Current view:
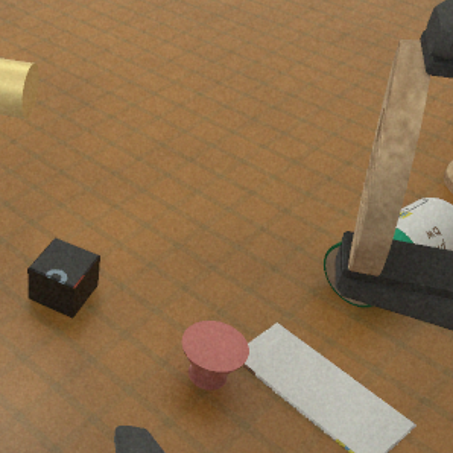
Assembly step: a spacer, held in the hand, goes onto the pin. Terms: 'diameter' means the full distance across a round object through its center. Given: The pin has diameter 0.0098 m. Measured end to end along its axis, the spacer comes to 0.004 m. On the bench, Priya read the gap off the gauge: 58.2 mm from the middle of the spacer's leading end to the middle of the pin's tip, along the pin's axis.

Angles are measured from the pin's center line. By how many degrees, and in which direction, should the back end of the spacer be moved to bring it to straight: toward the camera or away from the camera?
9°, away from the camera
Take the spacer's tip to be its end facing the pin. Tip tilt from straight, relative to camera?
9° away from the camera.
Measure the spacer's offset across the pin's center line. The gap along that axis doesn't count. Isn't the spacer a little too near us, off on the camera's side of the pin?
No
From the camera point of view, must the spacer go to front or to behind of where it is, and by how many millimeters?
To front, 4.4 mm
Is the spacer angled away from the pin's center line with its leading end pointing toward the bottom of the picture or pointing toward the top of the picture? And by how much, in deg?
Down, 2 degrees
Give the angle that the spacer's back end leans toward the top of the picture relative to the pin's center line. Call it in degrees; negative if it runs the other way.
2
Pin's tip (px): (30, 91)
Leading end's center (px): (372, 157)
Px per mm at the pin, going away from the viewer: 1.5
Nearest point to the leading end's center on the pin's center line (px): (381, 147)
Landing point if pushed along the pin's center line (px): (35, 102)
